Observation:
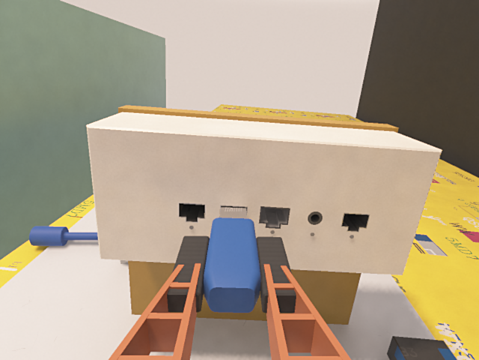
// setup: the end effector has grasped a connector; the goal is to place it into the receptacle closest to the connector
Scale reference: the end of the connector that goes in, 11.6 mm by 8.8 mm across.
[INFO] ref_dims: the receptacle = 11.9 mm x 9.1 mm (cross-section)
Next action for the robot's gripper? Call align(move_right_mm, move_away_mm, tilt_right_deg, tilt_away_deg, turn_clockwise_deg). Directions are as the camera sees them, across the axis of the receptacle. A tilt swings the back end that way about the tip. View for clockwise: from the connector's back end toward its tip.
align(0.1, 0.0, 0, 0, 2)
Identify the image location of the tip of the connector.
(233, 213)
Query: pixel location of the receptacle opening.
(233, 213)
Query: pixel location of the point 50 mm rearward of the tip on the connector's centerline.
(232, 288)
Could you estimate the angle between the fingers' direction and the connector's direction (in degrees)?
0°
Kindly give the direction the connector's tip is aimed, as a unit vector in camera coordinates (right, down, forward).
[-0.01, -0.34, 0.94]
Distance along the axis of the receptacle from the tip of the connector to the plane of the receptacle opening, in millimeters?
0.7 mm
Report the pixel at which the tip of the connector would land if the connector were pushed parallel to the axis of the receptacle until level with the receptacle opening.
(233, 213)
